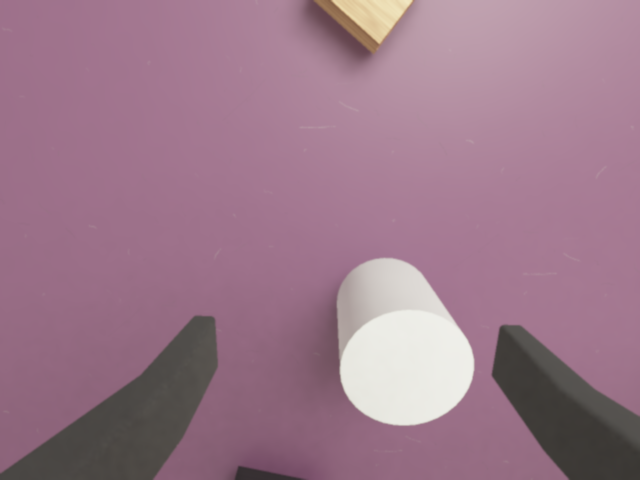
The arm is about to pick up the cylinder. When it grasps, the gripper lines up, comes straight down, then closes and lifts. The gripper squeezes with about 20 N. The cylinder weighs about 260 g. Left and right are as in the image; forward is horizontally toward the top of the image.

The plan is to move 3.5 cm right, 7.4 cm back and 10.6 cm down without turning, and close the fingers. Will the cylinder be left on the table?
No
